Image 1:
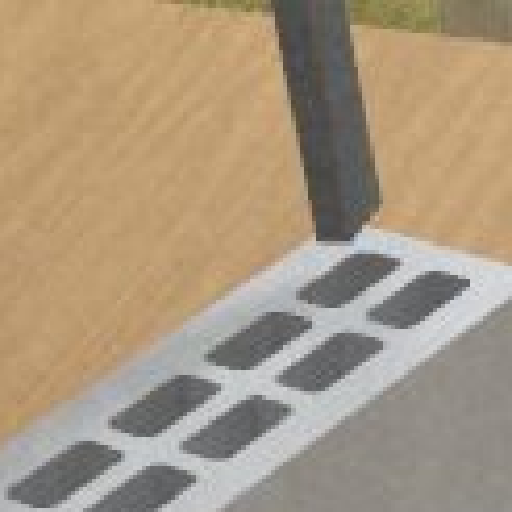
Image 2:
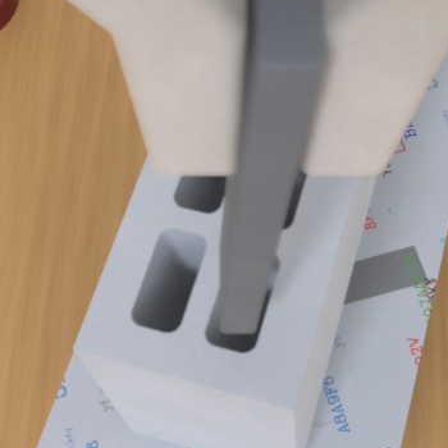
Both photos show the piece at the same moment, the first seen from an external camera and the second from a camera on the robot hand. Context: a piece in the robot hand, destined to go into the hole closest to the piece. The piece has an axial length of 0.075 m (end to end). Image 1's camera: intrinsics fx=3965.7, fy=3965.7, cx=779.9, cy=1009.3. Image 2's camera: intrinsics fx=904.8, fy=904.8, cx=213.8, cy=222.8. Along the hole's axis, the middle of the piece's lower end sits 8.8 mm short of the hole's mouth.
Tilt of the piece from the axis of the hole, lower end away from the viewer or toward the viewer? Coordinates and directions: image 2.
away

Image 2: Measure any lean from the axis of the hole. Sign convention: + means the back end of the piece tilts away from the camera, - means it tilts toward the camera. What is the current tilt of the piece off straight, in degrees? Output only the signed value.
-4

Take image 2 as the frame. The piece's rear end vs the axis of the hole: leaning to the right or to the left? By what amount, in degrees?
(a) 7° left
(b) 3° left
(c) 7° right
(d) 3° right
c

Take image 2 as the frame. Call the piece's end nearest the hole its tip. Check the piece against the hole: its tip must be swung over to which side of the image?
Right

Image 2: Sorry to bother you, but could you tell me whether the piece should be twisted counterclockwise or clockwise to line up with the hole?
Clockwise

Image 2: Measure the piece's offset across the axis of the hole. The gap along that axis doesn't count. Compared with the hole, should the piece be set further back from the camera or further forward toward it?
Further back

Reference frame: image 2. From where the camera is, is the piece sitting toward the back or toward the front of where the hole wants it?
front

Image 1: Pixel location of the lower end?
(350,223)

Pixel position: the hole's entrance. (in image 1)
(348,279)

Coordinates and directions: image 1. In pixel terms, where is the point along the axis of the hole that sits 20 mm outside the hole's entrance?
(339,160)

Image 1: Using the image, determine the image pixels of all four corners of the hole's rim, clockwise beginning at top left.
(289,297), (360,248), (407,261), (336,310)

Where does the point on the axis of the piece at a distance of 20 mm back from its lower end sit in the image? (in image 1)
(326,100)

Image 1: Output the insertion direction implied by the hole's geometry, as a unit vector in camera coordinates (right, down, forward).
[0.01, 0.79, 0.61]

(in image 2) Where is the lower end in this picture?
(237,286)

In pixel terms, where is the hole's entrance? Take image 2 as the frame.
(243,297)

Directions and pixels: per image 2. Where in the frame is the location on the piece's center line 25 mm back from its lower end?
(248,223)

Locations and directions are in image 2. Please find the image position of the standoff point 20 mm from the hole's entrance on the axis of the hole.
(234,248)

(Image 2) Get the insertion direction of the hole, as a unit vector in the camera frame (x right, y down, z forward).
[0.09, 0.44, 0.89]

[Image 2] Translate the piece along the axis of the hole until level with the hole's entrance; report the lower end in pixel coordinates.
(241,306)

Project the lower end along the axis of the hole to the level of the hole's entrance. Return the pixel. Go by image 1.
(354,275)

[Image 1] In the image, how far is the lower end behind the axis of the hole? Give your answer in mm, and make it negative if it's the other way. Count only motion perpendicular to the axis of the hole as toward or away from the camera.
1.3

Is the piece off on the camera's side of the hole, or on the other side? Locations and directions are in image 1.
the other side
